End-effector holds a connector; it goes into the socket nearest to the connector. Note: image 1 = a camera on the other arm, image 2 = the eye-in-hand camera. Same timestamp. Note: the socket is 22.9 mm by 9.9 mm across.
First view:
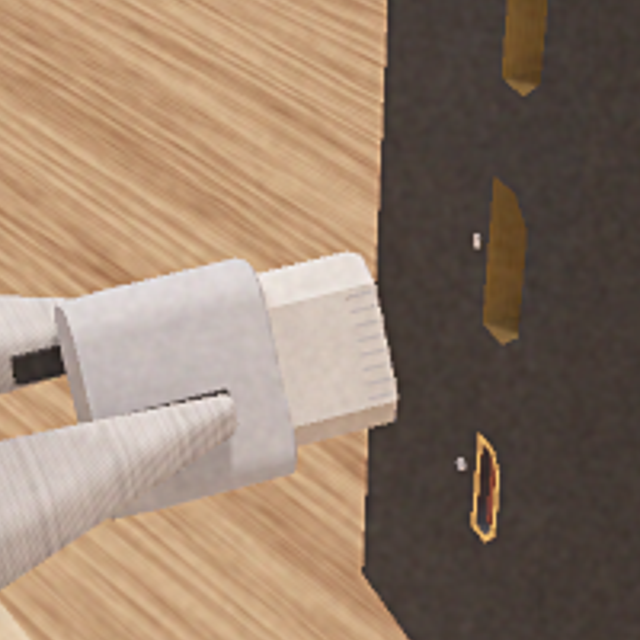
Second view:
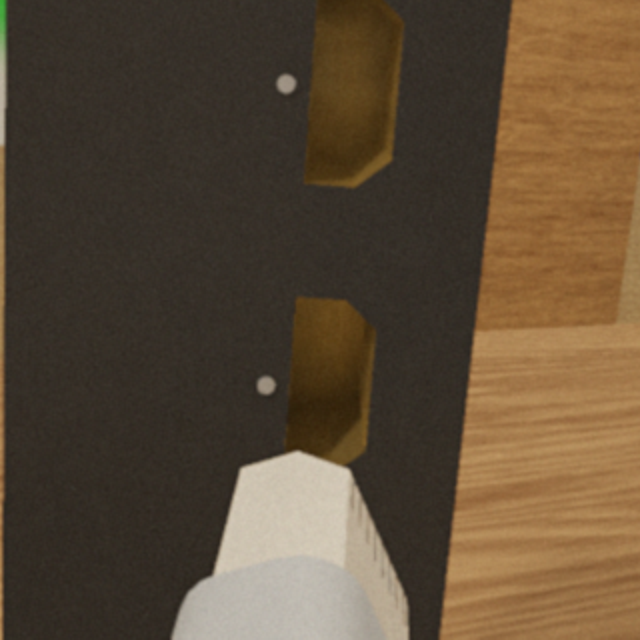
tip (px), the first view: (376, 337)
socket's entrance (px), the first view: (505, 267)
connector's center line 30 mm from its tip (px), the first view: (157, 393)
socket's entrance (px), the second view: (329, 388)
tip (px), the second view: (331, 547)
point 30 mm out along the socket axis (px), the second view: (333, 576)
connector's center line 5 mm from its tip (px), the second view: (328, 591)
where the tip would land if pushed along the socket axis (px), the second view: (330, 437)
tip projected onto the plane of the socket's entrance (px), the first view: (503, 311)
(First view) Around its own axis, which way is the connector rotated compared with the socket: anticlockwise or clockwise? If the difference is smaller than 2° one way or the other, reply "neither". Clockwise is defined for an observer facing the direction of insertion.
anticlockwise
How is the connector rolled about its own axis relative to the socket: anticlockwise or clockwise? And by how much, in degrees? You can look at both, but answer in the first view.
anticlockwise, 26°
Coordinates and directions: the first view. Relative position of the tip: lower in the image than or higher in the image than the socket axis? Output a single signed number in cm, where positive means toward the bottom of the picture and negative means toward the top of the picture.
+0.56
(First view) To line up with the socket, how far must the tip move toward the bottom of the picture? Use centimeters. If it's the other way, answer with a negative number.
-0.56
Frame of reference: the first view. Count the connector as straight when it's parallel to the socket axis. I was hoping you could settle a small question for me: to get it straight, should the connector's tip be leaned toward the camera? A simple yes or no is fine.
No
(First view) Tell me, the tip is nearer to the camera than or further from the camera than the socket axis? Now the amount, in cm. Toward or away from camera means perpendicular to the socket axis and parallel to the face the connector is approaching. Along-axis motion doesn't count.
further, 0.32 cm
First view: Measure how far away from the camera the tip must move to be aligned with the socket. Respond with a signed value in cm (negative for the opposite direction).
-0.32
